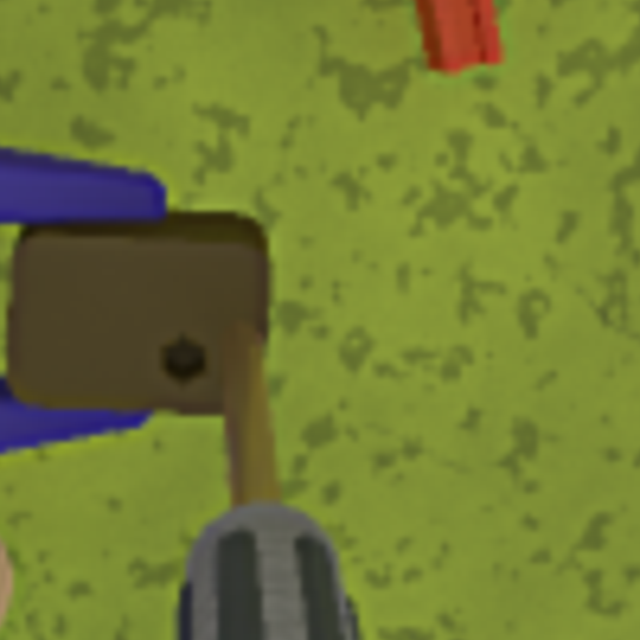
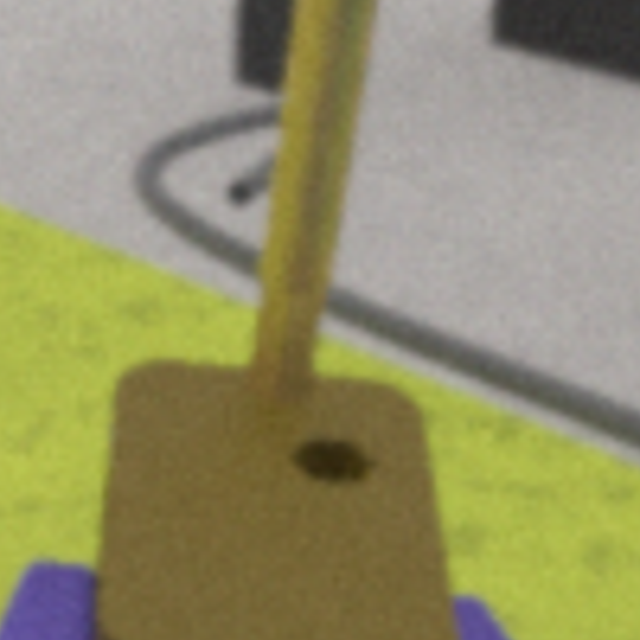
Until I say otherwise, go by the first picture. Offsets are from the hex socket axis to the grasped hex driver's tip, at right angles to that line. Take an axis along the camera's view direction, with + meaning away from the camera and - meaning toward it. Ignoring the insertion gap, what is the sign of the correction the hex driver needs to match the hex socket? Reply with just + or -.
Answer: +

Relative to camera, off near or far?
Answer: Near

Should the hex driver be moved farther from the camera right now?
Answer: Yes

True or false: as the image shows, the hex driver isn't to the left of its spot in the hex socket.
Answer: True

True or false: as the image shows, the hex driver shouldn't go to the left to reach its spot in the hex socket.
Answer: False

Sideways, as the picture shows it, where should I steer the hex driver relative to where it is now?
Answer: Further left
